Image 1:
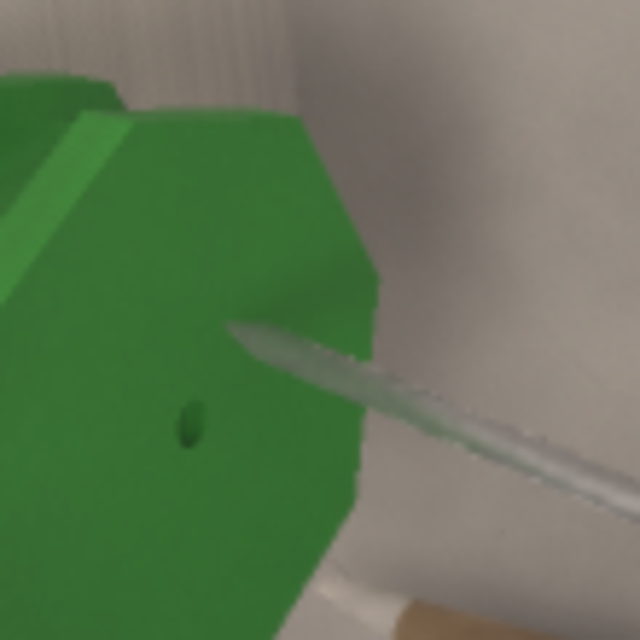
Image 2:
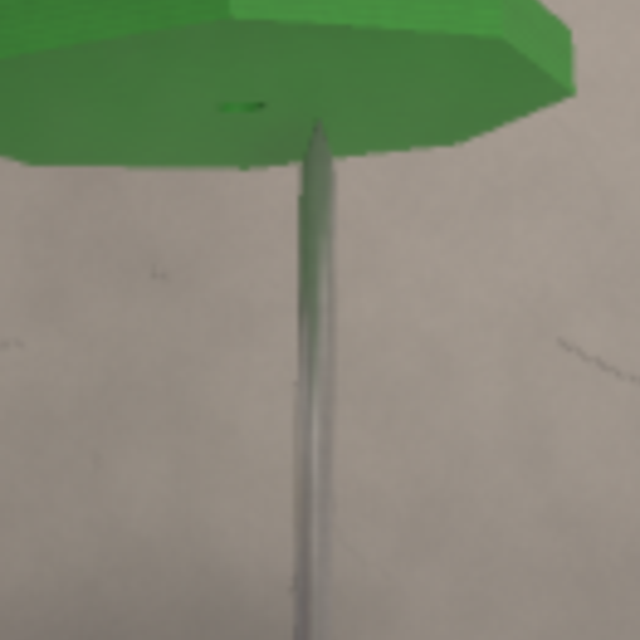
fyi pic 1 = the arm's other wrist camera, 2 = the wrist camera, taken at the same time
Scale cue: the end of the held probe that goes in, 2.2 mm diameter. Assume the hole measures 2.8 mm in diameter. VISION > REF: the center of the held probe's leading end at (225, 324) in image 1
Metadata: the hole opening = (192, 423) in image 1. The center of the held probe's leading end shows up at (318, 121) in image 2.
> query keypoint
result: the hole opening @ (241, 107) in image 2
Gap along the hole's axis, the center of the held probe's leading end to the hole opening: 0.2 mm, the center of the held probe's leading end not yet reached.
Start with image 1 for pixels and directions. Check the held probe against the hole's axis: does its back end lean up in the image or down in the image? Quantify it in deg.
7.2 degrees down
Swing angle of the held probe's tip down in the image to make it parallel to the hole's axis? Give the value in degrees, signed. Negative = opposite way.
7.2
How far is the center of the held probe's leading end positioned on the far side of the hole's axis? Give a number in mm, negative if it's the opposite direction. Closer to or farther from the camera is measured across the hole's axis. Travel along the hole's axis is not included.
0.4
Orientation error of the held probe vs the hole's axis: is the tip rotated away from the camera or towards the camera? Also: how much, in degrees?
4.0 degrees away
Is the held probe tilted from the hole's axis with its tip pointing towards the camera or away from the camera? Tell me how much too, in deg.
4.0 degrees away
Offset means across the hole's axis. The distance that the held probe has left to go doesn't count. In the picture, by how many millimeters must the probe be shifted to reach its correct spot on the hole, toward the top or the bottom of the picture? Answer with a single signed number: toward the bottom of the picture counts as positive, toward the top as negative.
+6.1 mm
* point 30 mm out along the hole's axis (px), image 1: (629, 543)
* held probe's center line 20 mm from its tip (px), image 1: (479, 434)
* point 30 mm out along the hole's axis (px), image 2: (264, 618)
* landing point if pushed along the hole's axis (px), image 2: (318, 118)
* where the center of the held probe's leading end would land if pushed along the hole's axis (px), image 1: (222, 323)
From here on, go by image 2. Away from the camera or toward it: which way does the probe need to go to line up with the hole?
toward
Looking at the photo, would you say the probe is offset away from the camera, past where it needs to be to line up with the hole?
Yes
